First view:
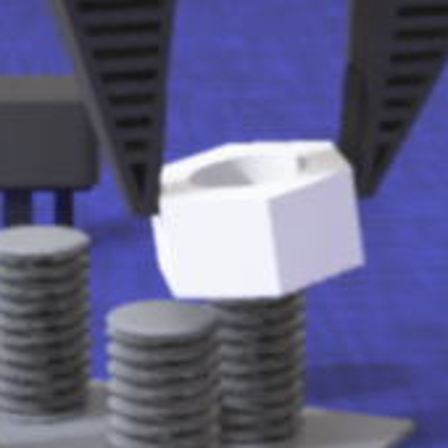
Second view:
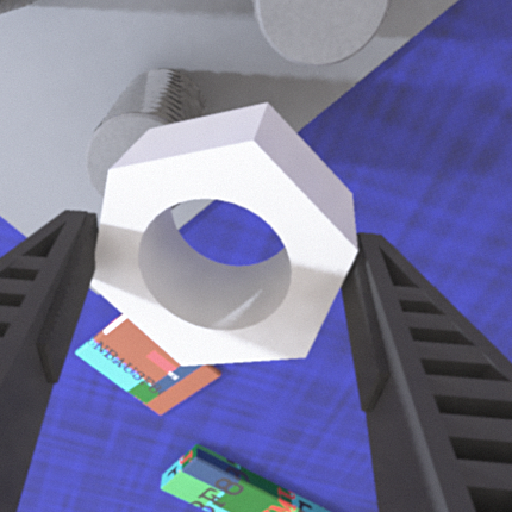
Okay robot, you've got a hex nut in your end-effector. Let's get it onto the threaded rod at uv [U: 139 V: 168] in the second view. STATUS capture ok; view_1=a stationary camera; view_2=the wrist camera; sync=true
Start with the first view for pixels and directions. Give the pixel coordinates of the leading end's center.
(260, 266)

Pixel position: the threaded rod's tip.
(164, 314)

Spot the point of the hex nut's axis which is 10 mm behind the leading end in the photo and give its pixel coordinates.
(252, 210)

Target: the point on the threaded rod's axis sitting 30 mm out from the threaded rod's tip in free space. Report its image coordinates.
(163, 141)

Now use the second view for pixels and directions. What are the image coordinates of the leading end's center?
(233, 211)

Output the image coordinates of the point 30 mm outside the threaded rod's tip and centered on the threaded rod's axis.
(97, 265)

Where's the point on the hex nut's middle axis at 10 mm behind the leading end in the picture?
(222, 242)

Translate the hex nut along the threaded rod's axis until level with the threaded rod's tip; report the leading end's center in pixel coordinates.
(233, 190)

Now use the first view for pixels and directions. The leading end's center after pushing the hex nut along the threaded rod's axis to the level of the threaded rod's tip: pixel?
(260, 310)

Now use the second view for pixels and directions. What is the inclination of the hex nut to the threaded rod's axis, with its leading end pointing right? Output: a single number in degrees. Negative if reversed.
9

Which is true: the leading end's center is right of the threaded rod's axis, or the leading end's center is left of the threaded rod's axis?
right

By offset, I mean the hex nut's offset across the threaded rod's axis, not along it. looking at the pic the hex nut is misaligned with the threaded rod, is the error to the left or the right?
to the right
